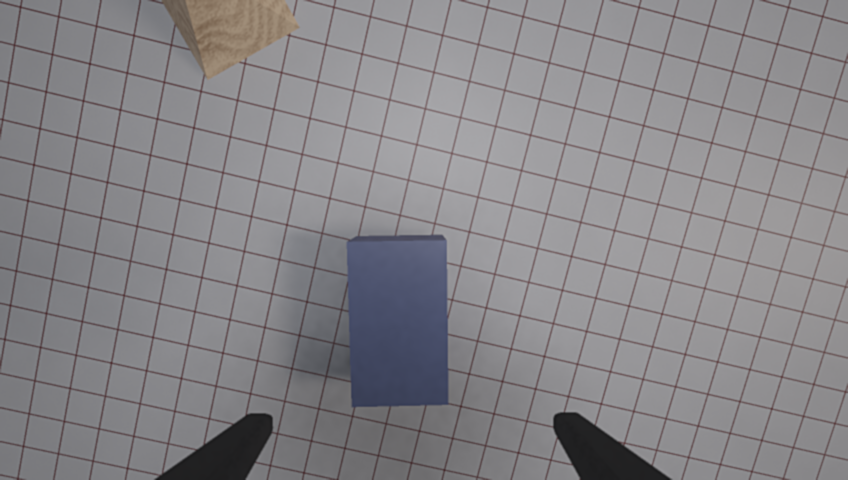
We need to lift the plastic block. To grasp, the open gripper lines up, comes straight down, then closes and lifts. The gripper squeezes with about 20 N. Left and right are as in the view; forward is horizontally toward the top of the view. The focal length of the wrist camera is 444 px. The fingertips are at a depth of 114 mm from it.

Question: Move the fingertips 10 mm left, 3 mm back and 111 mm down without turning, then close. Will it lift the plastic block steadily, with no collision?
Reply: Yes
